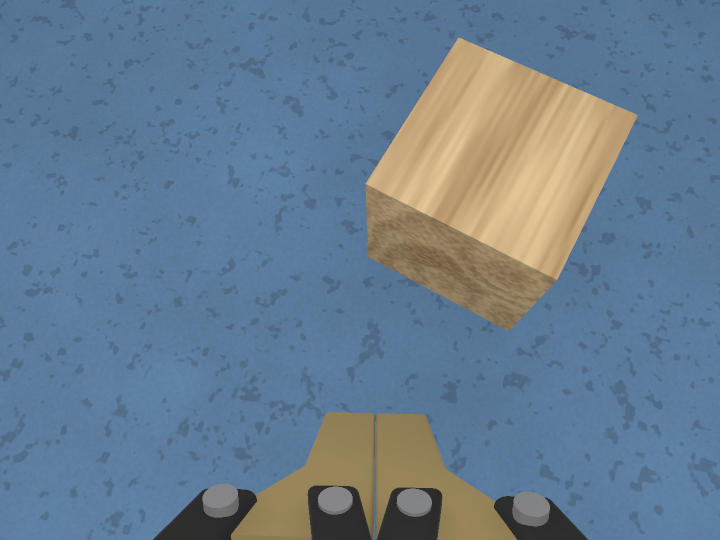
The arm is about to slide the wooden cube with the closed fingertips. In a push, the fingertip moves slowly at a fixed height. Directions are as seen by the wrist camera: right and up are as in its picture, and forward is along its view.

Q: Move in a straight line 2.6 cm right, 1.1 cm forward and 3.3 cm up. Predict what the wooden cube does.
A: It slides, and turns counterclockwise by about 30° (seen from above).
